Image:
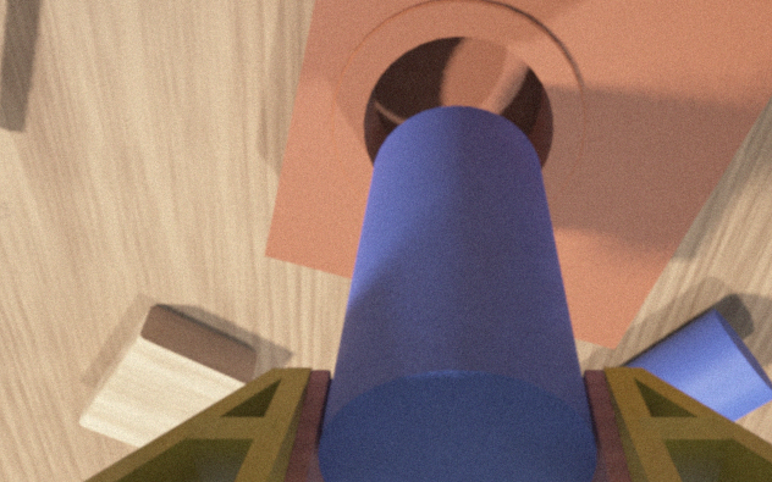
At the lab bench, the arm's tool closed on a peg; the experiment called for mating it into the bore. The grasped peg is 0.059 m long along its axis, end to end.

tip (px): (457, 185)
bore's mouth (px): (458, 134)
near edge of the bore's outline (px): (457, 36)
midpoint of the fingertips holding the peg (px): (457, 394)
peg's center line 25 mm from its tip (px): (457, 273)
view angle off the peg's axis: 30°
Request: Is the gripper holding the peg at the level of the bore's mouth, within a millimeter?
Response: no
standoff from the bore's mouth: 10.8 mm
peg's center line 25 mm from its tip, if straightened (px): (457, 265)
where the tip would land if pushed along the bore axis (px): (456, 159)
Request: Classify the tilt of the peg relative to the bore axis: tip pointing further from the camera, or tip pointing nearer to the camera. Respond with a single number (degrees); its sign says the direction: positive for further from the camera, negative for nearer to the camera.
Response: -3
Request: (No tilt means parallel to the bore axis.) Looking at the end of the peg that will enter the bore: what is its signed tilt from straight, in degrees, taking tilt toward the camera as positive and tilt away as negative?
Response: 3°
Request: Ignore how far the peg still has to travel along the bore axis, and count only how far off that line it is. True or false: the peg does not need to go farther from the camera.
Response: True
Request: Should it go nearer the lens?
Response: Yes
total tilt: 3°
